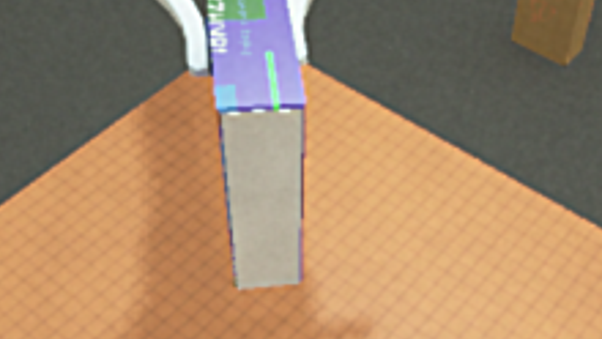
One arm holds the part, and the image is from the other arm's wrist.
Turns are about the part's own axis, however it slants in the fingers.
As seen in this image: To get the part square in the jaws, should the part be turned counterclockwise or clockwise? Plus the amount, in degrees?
4° counterclockwise

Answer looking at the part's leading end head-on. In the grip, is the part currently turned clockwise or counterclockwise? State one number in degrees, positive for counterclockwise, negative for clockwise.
-4

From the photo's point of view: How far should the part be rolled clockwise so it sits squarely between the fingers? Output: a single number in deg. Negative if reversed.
-4

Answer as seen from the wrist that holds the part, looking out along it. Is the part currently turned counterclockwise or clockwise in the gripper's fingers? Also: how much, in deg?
4° counterclockwise
